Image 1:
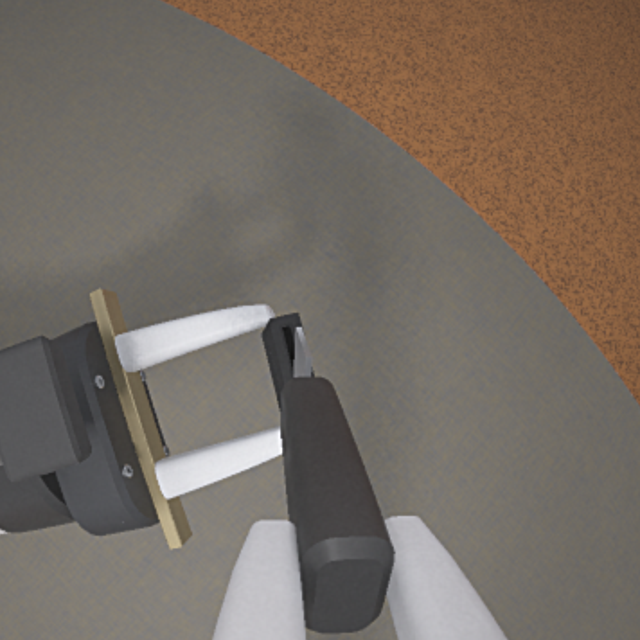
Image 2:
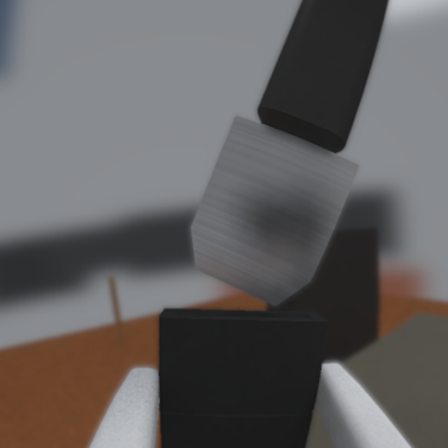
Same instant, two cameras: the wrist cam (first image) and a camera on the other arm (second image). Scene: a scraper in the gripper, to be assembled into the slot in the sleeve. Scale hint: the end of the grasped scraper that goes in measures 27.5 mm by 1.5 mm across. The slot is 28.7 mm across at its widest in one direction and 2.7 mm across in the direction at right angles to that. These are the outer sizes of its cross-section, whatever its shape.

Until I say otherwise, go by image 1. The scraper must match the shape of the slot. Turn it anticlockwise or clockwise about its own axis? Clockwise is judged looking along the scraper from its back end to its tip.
anticlockwise
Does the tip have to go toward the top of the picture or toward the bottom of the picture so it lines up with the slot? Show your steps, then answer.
Tip at [295, 363], slot at [297, 369]
Gap along the axis ≈ 5.9 mm
Pushed straight in, it lands at [293, 363]
Its miss has a component of 6.0 px toward the top of the picture
Scale that way ≈ 3.12 px/mm
Offset = 6.0 / 3.12 = 1.9 mm
Answer: down
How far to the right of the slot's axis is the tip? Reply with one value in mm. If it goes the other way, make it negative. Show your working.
Tip at [295, 363], slot at [297, 369]
Gap along the axis ≈ 5.9 mm
Pushed straight in, it lands at [293, 363]
Its miss has a component of 3.9 px to the left
Scale that way ≈ 3.1 px/mm
Offset = 3.9 / 3.1 = 1.3 mm
Answer: -1.3
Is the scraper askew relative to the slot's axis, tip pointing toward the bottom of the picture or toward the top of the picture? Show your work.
Tip at [295, 363]
50 mm back along its center line: [314, 443]
If it were straight, that would be at [326, 354]
The difference has a component of 89.6 px toward the bottom of the picture
At about 4.86 px/mm, that's 89.6 / 4.86 = 18.4 mm
Its back end leans asin(18.4 / 50) = 22° that way, so its tip points toward the top of the picture
Answer: up
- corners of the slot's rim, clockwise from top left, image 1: [282, 327], [290, 325], [311, 412], [303, 414]
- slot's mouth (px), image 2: [243, 314]
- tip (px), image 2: [235, 287]
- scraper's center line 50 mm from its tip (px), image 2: [320, 78]
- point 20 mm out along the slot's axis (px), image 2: [247, 221]
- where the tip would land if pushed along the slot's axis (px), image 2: [234, 315]
